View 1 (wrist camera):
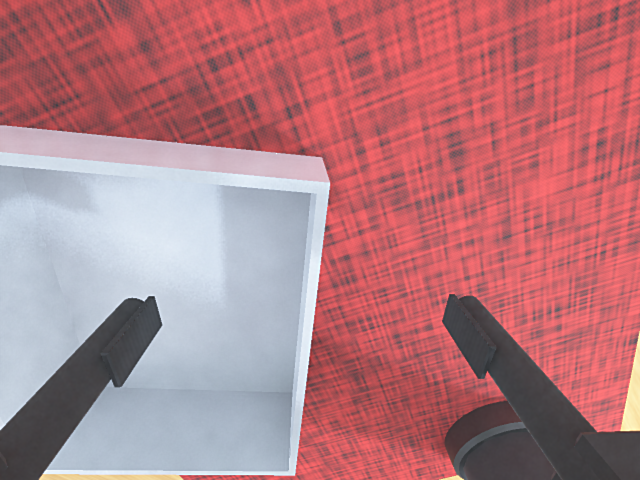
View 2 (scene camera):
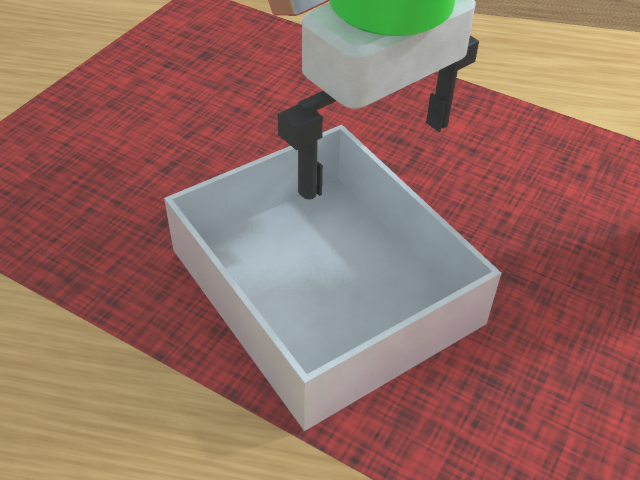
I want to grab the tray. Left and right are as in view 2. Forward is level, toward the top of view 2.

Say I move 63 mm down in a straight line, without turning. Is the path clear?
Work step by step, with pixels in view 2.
Path of the gripper's tip: (376, 157) to (370, 219)
Height above the table: 58 mm to -5 mm
After 55 mm, a finger hits the tray at (318, 250).
Answer: No.
